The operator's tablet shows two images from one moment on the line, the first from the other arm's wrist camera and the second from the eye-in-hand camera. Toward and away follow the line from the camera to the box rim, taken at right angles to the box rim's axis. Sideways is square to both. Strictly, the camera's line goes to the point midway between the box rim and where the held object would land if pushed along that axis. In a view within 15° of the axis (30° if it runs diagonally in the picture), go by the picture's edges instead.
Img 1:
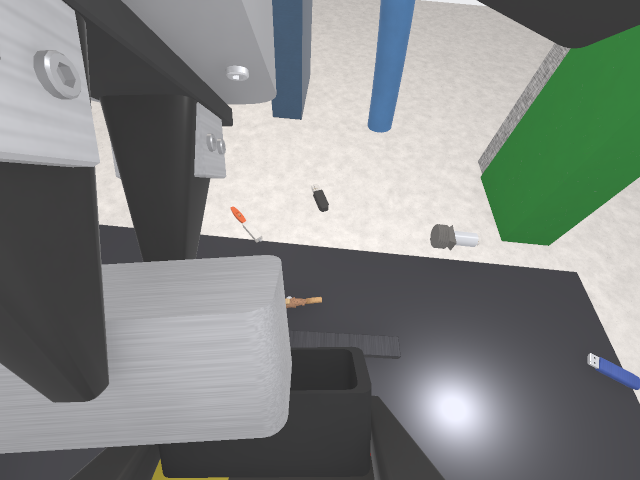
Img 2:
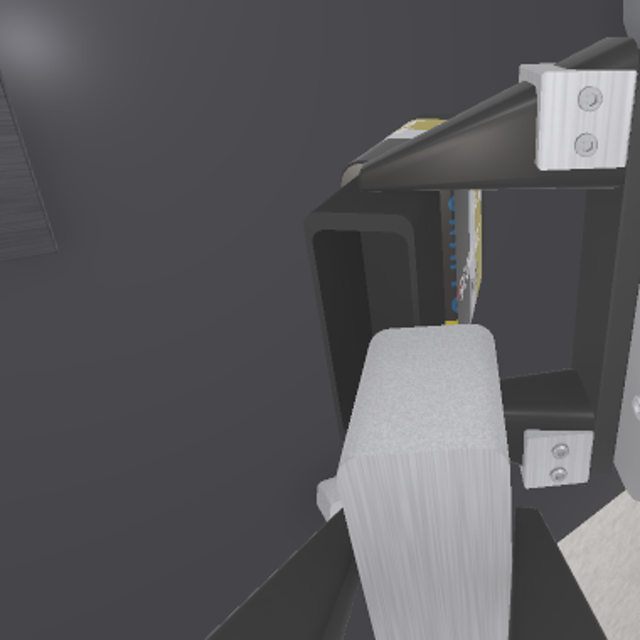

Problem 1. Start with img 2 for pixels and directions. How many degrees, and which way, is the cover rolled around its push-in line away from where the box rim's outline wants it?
1.7° counterclockwise.
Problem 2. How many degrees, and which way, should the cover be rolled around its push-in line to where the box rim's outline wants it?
1.7° clockwise.
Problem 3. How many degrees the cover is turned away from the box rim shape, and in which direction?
1.7° counterclockwise
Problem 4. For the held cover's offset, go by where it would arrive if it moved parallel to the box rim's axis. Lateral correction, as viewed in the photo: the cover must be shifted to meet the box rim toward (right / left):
Left
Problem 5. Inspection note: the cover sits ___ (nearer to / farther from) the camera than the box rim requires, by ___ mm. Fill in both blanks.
Farther from, 15.1 mm
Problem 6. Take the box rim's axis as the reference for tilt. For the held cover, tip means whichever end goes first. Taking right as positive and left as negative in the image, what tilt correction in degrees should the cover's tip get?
9.2°
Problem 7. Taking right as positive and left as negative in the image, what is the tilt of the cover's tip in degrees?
-9.2°
